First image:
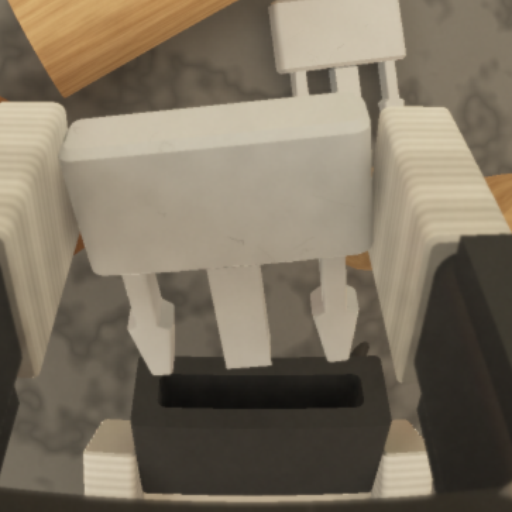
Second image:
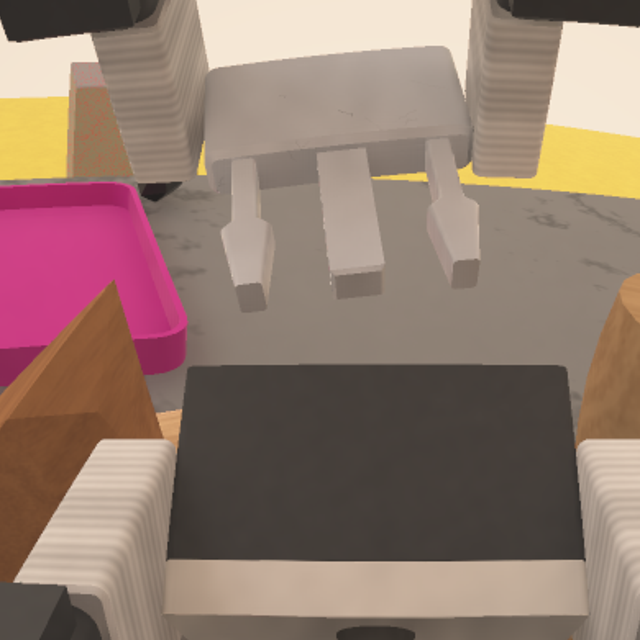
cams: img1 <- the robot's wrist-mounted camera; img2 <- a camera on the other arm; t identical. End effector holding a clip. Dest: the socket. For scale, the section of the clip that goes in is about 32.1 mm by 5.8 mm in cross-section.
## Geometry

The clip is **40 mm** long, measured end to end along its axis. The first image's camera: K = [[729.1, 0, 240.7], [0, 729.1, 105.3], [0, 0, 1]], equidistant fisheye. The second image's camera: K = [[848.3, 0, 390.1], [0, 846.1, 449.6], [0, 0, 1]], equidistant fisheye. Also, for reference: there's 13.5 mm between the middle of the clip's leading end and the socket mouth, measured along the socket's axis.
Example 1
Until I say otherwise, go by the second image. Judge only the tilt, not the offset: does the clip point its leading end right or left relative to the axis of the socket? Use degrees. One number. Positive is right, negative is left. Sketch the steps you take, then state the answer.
Leading end at (358, 285)
30 mm back along its center line: (335, 117)
If it were straight, that would be at (363, 114)
The difference has a component of 28.2 px left
At about 7.17 px/mm, that's 28.2 / 7.17 = 3.9 mm
Its back end leans asin(3.9 / 30) = 7° that way, so its leading end points right
Answer: 7

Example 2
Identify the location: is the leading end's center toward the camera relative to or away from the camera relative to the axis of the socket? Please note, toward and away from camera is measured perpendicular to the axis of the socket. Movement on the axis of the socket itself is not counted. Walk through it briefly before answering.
The second image: leading end at (358, 285), socket at (377, 397)
The first image: leading end at (249, 354), socket at (261, 391)
Let g be the gap along the axis, d the offset away from the second image's camera, and s the offset to the right in the second image
s ≈ -2.4 mm
In the second image it looks 13.4 mm out along the axis: 0.88 g - 0.47 d - 0.01 s = 13.4
In the first image it looks 5.5 mm out along the axis: 0.61 g + 0.79 d + 0.08 s = 5.5
Solving: g = 13.5 mm, d = -3.2 mm
Answer: toward
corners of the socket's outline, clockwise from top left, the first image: (160, 373), (360, 373), (365, 407), (156, 407)
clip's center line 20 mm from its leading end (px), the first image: (232, 254)
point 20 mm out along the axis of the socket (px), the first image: (265, 308)
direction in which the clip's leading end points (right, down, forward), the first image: [0.12, 0.87, 0.48]
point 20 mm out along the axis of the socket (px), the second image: (378, 259)
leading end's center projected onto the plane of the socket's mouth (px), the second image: (356, 383)
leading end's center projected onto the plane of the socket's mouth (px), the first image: (247, 407)
